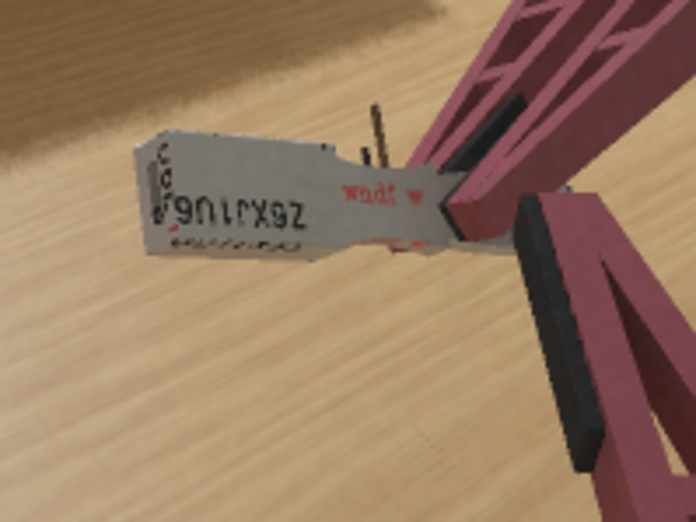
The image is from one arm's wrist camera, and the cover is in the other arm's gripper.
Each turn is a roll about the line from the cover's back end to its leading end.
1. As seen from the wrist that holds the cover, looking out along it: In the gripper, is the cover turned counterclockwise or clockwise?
clockwise

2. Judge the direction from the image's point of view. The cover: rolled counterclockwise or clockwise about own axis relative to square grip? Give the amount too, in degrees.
8 degrees counterclockwise
